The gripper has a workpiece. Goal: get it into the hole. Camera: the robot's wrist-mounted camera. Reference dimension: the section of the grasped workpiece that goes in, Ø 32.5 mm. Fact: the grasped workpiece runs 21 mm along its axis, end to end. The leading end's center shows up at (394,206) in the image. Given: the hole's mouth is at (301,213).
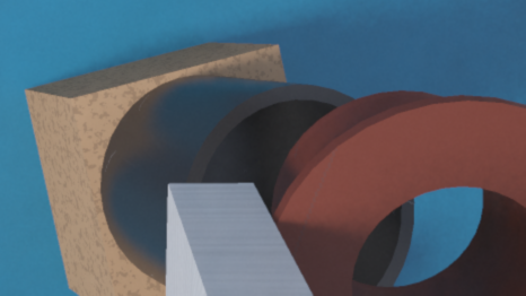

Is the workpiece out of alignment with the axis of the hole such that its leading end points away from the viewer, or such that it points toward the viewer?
Away
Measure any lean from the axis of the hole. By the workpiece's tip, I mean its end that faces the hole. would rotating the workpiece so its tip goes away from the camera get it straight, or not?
no
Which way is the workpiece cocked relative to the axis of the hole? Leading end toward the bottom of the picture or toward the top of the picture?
Up
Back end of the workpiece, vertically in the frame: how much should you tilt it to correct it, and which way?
19°, up
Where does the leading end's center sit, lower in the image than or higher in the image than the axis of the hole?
Higher
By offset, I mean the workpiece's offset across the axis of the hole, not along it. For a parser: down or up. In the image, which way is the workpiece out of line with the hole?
up
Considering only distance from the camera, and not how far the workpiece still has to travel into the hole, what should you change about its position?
Move it farther from the camera
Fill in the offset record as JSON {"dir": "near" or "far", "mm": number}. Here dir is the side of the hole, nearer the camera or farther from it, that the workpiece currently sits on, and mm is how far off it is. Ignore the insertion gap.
{"dir": "near", "mm": 1.6}
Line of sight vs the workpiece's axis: 30°
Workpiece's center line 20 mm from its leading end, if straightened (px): (495,233)
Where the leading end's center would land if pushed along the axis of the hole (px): (299,181)
